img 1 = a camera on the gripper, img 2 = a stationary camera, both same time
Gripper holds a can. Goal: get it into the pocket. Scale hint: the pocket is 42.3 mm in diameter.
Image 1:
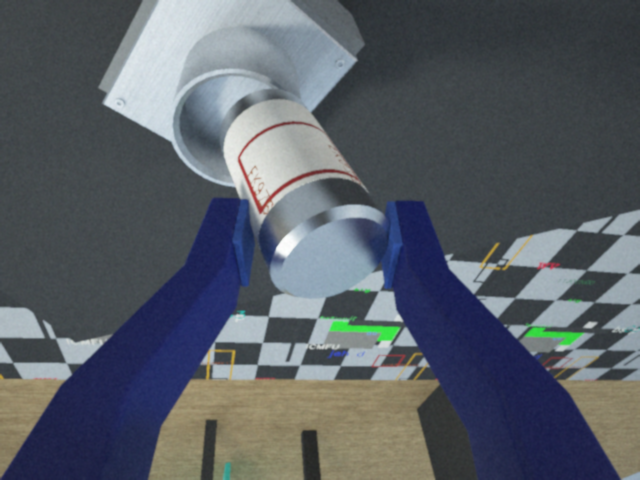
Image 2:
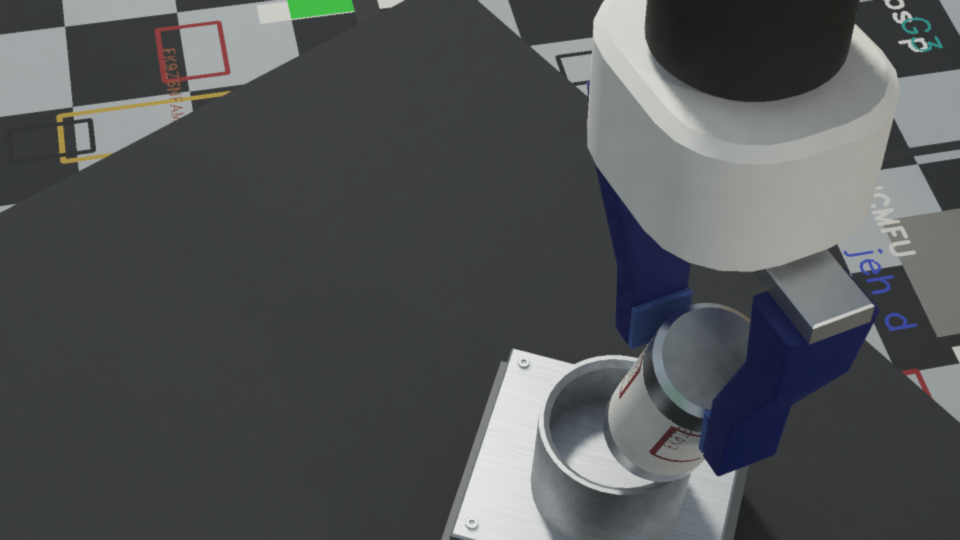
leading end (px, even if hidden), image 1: (265, 131)
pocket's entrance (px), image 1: (238, 134)
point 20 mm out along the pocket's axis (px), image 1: (236, 167)
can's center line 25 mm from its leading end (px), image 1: (287, 172)
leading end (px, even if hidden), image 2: (655, 430)
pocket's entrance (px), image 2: (619, 422)
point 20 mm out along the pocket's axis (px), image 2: (627, 386)
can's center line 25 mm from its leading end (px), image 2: (677, 404)
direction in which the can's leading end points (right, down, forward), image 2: [-0.15, 0.39, 0.91]
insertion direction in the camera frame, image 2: [-0.04, 0.60, 0.80]
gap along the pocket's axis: 0.7 cm
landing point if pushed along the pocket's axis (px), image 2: (651, 443)
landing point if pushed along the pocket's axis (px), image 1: (265, 119)
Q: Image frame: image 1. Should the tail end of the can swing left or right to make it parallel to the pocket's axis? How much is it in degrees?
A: left, 15°
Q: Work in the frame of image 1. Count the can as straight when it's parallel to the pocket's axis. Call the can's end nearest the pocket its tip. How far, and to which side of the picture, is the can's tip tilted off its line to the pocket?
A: 15° to the left
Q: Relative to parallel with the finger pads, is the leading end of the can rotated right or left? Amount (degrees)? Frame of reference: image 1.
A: left, 22°
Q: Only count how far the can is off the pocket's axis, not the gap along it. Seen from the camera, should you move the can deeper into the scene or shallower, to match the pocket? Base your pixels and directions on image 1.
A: Deeper
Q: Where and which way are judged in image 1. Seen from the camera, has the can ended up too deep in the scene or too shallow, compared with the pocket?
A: Too shallow
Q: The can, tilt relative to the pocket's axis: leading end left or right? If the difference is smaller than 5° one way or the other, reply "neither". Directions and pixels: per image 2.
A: left
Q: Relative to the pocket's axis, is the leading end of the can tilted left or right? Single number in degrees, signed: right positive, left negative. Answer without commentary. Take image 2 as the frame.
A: -9
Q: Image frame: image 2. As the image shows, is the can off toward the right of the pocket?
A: Yes
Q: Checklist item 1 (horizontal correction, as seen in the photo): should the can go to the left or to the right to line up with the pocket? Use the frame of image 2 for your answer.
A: Left
